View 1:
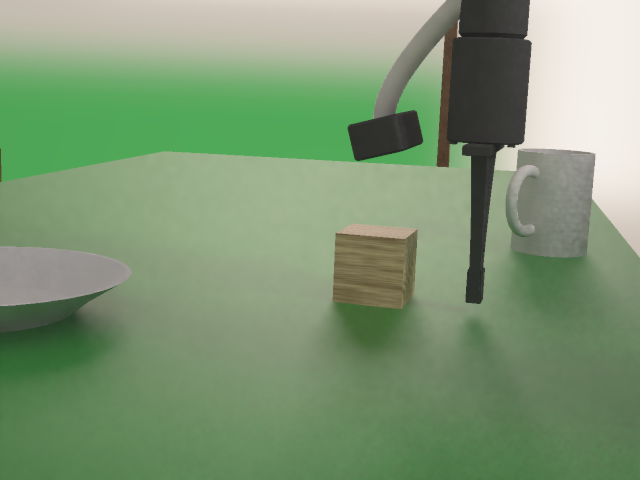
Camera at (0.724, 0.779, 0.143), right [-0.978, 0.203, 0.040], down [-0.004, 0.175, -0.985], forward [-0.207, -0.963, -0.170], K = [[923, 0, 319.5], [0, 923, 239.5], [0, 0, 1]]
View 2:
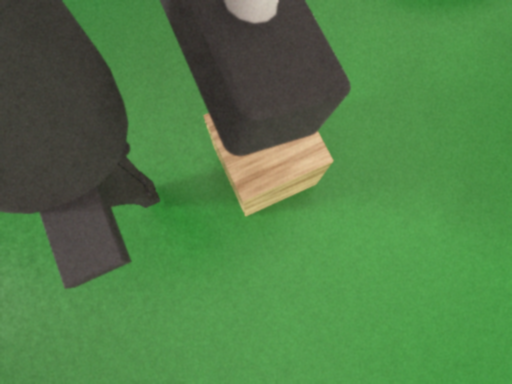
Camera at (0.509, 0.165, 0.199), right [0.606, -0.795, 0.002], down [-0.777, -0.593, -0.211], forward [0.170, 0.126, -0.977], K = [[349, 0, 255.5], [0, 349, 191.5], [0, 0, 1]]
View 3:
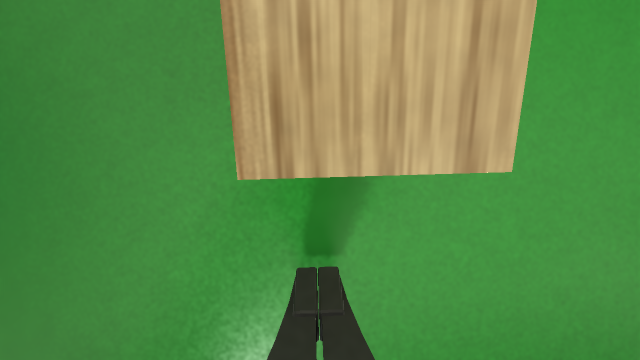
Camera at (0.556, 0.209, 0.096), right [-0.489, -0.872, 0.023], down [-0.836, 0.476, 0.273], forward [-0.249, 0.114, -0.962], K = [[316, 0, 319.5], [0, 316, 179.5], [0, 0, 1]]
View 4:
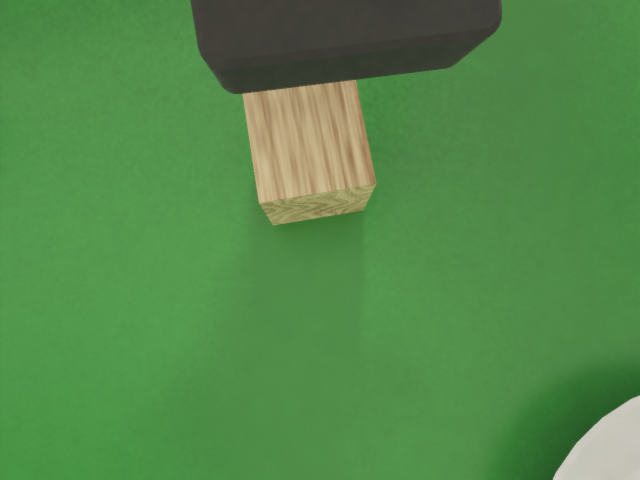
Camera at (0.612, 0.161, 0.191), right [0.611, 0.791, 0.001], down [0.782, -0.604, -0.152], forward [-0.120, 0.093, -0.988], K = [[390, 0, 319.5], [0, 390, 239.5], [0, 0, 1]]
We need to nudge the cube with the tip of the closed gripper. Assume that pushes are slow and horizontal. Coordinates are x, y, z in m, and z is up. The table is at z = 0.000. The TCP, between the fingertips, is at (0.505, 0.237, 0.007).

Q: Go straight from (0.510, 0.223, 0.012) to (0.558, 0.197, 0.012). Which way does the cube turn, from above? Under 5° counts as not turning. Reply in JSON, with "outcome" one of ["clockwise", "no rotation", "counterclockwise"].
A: {"outcome": "no rotation"}
